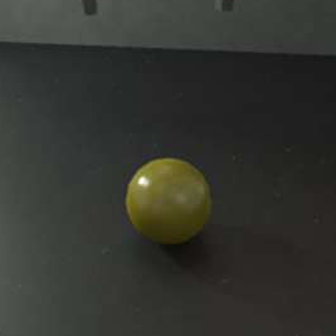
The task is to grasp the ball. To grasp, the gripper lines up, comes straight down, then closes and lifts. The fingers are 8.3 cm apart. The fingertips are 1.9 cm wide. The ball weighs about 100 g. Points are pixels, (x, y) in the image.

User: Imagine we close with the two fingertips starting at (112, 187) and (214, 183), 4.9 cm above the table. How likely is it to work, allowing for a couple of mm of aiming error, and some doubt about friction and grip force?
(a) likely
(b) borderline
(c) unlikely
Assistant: b
